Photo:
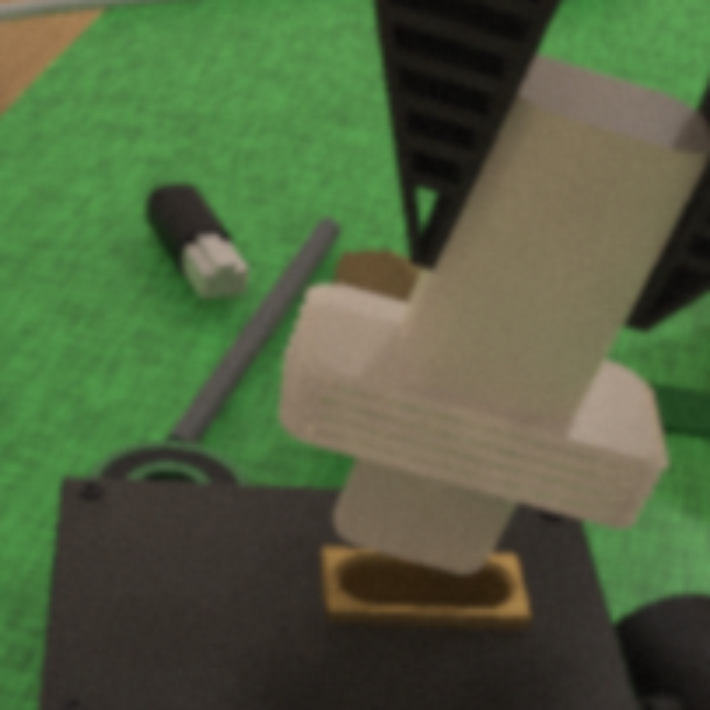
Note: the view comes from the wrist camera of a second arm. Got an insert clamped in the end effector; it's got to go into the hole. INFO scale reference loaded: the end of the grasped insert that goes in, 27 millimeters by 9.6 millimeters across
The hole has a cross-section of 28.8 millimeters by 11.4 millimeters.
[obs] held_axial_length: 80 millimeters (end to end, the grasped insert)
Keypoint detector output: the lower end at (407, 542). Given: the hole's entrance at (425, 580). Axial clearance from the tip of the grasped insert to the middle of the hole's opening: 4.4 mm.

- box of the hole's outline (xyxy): [339, 556, 510, 604]
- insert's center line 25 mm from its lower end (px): (462, 423)
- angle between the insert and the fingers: 0 deg
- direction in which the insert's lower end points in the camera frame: [-0.26, 0.72, 0.65]
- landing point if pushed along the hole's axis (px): (404, 563)
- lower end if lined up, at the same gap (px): (429, 559)

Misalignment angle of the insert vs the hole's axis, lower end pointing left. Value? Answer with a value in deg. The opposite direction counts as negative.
+12

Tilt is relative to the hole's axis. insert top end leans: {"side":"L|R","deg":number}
{"side":"R","deg":12}

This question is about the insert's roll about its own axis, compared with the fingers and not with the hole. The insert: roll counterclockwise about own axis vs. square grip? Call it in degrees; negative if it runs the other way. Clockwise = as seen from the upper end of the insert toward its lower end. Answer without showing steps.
0

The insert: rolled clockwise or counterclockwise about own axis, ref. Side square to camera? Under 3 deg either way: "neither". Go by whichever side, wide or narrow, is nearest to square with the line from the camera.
counterclockwise

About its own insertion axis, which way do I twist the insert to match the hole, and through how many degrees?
Counterclockwise, through 6 degrees.

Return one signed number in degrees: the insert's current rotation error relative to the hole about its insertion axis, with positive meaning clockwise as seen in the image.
6

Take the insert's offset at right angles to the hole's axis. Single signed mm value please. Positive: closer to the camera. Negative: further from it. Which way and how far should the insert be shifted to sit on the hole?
3

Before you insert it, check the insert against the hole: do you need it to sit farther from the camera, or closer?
Closer
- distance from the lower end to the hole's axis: 5 mm
